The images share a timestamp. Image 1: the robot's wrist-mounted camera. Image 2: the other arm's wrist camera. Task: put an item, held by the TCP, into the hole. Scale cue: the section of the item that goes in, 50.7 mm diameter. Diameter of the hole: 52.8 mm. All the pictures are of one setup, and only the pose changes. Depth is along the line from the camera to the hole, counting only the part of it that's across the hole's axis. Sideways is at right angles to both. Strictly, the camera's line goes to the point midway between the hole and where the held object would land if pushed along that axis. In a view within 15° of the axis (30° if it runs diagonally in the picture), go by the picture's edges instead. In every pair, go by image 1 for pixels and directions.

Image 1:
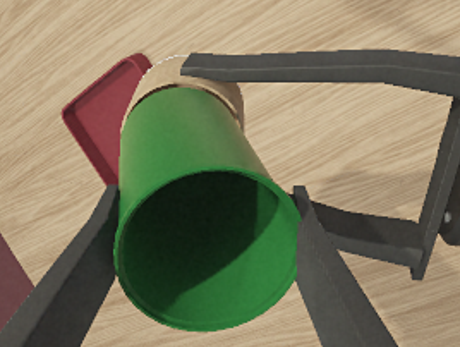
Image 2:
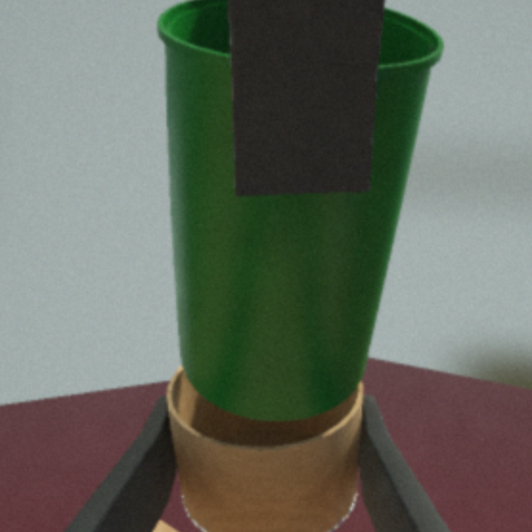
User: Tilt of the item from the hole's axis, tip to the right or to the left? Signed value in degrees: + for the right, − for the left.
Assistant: -10
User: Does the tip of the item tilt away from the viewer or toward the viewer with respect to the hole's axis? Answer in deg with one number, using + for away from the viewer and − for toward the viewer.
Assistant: 6
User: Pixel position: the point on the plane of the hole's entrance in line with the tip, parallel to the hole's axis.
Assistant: (182, 134)
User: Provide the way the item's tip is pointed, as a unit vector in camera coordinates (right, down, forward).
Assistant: [-0.23, -0.38, 0.90]

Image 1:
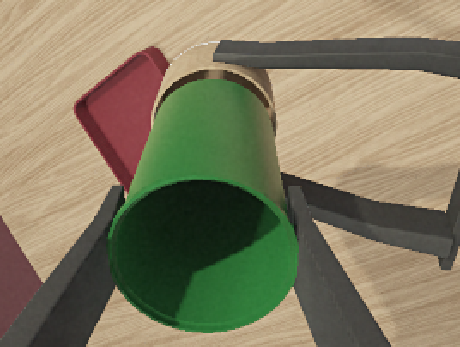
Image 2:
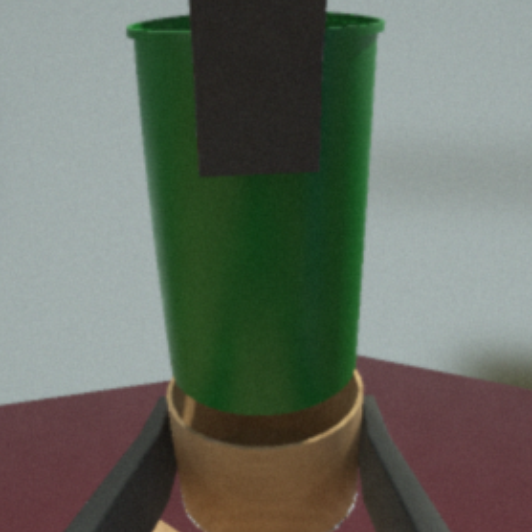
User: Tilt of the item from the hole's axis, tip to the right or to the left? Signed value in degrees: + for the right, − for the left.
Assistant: 0
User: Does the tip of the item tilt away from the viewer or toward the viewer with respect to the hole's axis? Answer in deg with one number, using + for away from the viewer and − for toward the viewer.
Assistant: 0
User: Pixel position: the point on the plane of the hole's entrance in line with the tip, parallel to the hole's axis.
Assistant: (213, 126)
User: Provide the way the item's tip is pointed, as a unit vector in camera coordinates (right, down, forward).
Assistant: [-0.04, -0.44, 0.90]

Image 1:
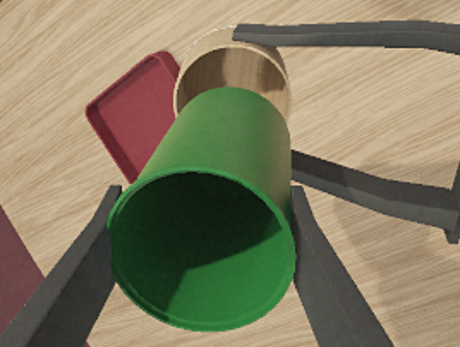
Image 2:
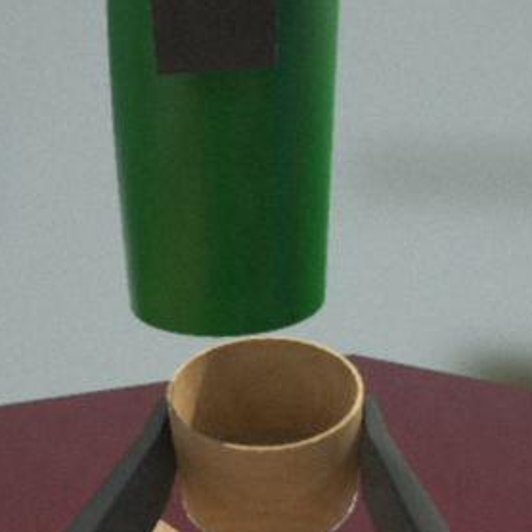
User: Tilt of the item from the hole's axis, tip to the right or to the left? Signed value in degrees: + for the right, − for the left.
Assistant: 6
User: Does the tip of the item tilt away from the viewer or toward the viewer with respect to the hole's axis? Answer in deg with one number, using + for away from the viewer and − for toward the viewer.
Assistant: 1
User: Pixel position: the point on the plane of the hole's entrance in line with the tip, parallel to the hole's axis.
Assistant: (231, 120)
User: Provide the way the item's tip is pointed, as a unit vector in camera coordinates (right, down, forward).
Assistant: [0.05, -0.38, 0.92]

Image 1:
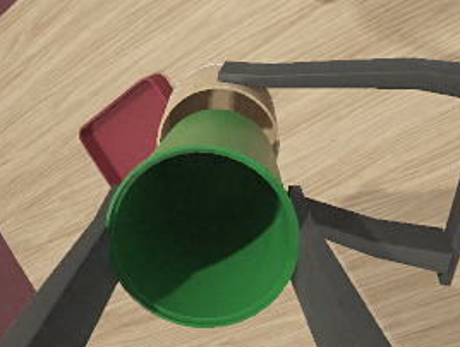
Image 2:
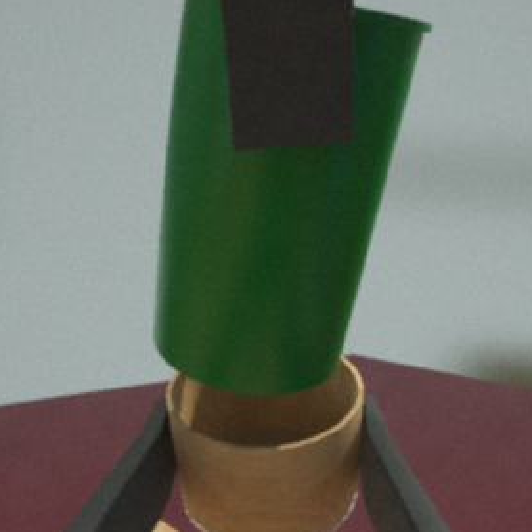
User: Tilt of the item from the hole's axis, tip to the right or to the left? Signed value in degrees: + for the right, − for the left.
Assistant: 2
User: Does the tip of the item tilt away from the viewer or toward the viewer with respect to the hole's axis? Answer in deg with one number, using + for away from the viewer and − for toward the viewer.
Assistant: 10
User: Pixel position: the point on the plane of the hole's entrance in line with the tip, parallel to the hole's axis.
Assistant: (218, 153)
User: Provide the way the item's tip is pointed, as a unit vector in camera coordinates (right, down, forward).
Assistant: [-0.03, -0.23, 0.97]

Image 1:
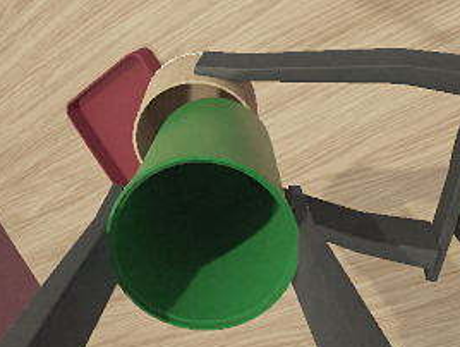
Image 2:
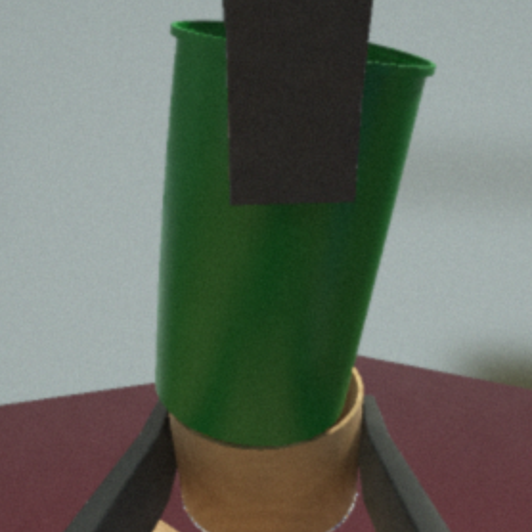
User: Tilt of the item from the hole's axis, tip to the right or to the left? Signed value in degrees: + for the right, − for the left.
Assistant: 1
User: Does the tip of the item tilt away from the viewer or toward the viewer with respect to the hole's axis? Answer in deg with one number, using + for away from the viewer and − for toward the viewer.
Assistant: 9
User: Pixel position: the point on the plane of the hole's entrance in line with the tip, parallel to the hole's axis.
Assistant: (214, 148)
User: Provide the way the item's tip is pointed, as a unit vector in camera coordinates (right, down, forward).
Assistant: [-0.04, -0.31, 0.95]

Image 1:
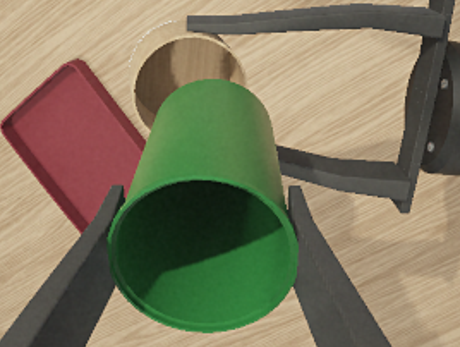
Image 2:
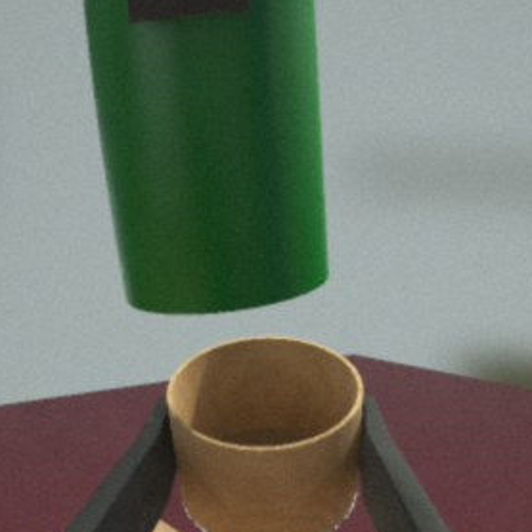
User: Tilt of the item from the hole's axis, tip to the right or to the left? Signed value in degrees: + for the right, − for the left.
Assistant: 12
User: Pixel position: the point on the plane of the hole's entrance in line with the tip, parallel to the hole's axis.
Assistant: (200, 109)
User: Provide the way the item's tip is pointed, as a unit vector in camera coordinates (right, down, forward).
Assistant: [-0.04, -0.44, 0.90]
